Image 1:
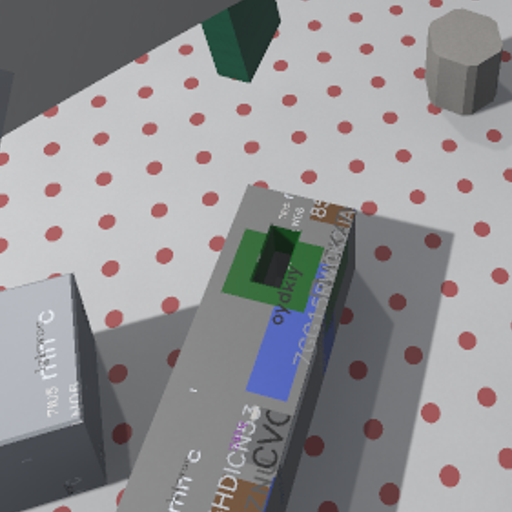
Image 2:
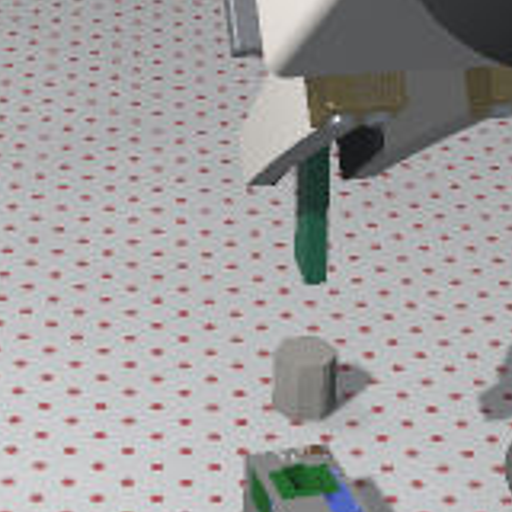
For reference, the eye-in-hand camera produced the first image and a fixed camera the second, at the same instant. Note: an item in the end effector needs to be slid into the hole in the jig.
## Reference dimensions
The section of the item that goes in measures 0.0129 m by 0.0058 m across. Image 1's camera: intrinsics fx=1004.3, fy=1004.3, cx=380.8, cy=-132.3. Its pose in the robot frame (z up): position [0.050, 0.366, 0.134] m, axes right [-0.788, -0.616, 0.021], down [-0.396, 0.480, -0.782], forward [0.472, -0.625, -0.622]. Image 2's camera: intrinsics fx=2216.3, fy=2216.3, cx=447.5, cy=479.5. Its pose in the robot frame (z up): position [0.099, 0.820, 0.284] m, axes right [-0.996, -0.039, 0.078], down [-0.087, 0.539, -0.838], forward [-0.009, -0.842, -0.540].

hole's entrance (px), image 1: (276,254)
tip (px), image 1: (250,47)
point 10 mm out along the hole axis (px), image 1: (274,228)
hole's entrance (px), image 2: (299,475)
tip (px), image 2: (310,270)
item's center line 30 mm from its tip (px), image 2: (312,176)
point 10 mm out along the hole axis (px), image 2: (300,446)
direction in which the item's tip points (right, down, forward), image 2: [-0.06, 0.75, 0.66]
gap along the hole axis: 68 mm
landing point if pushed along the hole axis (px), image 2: (300,480)
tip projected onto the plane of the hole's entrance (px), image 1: (269,265)
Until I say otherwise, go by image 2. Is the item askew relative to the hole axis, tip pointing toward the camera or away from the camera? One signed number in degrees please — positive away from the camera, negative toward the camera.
8.2
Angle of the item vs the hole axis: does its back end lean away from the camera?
no
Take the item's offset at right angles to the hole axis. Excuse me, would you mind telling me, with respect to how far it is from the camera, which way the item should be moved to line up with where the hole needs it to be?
Farther from the camera
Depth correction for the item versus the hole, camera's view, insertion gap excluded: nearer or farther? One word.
farther
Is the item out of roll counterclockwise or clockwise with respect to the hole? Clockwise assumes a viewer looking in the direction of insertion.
clockwise
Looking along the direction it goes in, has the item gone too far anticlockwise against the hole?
No
